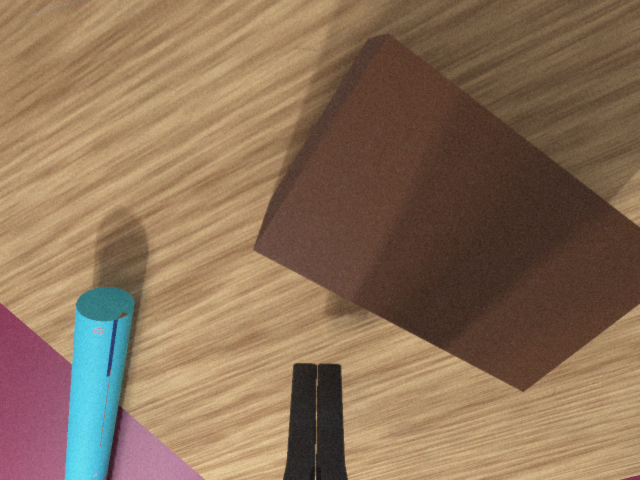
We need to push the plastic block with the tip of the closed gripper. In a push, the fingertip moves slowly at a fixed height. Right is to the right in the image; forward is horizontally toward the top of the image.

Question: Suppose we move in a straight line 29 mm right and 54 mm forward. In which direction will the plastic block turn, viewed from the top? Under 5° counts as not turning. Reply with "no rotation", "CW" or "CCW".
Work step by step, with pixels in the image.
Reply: The push goes from [317, 377] to [426, 231].
In the image, it goes mostly up.
The center of mass is at [451, 228].
The push's line passes left of the center of mass.
Pushing up, left of the center of mass, turns it clockwise.
Answer: CW

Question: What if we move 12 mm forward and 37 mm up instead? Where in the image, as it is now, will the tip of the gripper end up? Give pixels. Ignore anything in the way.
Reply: [314, 470]
